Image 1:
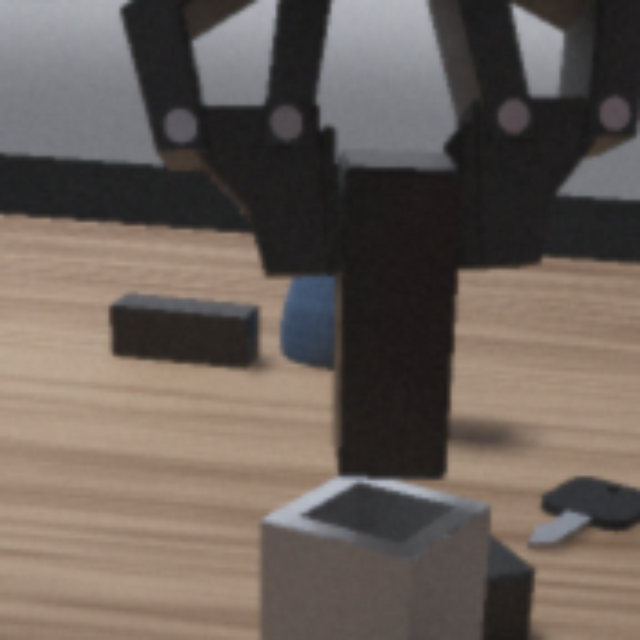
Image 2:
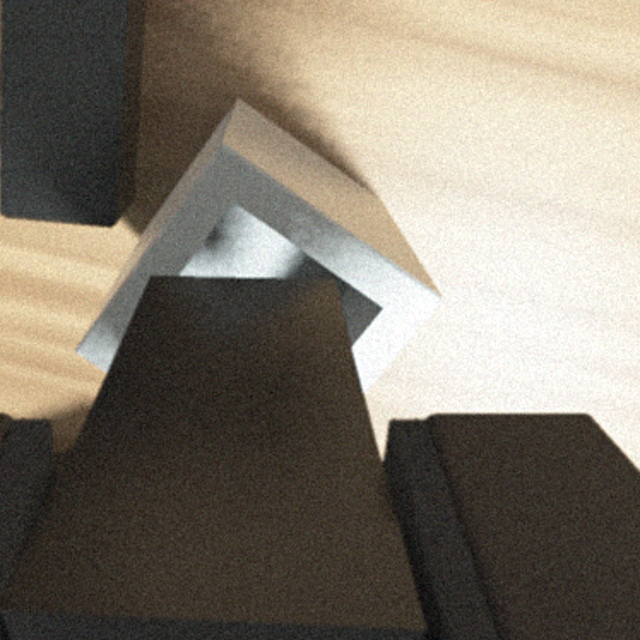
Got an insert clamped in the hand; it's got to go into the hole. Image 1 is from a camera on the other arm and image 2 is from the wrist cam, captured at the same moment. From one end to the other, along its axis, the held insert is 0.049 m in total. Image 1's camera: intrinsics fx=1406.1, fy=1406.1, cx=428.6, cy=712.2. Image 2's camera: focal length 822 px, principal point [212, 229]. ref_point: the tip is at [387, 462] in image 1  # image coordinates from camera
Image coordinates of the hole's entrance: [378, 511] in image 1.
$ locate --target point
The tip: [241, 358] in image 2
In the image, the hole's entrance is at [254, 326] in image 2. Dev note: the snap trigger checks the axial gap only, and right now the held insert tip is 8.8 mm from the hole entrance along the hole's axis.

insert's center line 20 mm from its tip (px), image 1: [392, 345]
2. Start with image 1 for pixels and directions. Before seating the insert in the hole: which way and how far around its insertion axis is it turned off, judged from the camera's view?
counterclockwise 34.9°
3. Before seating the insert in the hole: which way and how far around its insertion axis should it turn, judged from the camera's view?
clockwise 34.9°
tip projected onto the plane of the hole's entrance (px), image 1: [385, 510]
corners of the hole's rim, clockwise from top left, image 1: [297, 516], [358, 481], [457, 506], [401, 543]
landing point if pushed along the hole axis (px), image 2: [243, 326]
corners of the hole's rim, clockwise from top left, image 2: [232, 201], [384, 308], [274, 442], [128, 344]
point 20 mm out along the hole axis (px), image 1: [382, 398]
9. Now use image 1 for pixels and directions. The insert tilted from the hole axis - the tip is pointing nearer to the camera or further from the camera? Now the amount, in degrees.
0.0 deg
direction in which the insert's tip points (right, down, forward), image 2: [0.06, -0.25, 0.97]
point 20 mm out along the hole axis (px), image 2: [251, 409]
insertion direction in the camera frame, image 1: [-0.05, 0.86, 0.50]
